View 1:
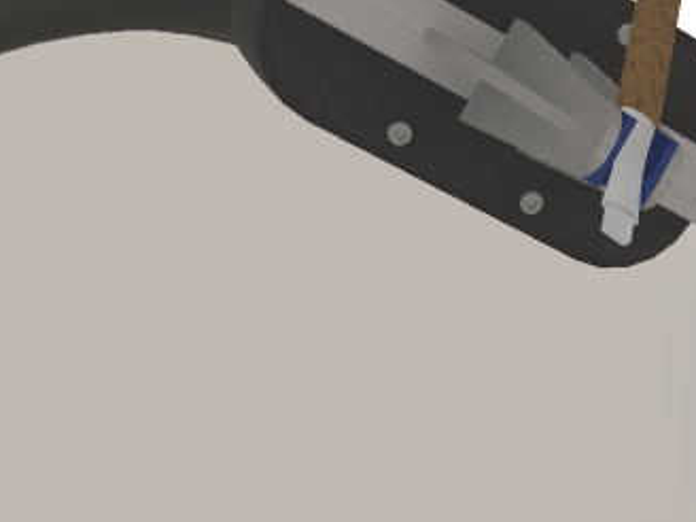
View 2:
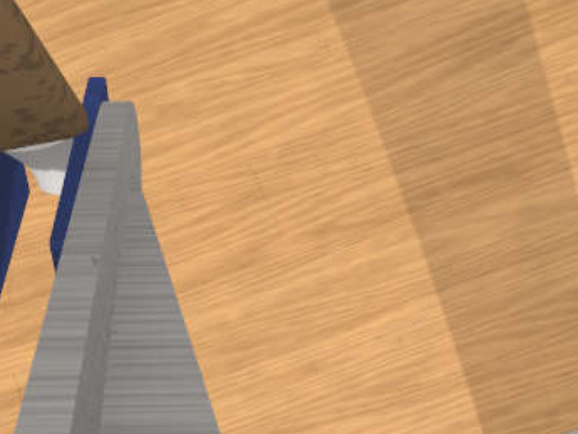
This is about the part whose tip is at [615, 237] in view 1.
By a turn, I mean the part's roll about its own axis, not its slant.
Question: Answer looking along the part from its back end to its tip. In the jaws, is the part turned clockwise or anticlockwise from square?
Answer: anticlockwise
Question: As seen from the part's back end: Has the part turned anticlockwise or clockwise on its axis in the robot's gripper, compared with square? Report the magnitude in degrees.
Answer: 9.8° anticlockwise
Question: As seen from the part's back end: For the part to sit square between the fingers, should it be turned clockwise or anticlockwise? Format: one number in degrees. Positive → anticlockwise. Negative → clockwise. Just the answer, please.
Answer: -9.8
